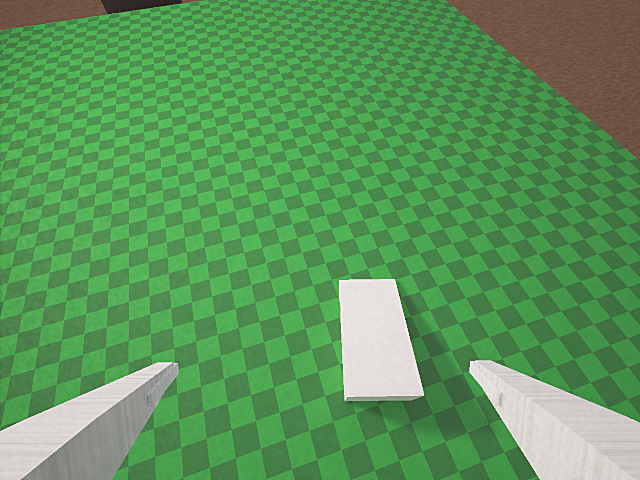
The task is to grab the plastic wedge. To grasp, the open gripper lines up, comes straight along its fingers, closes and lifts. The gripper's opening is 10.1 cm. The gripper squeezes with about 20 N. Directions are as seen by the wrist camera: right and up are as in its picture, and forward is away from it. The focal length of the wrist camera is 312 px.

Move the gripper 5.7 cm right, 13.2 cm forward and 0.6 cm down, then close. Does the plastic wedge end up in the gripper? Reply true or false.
true

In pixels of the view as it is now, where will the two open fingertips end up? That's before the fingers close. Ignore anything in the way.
(330, 305) and (461, 304)
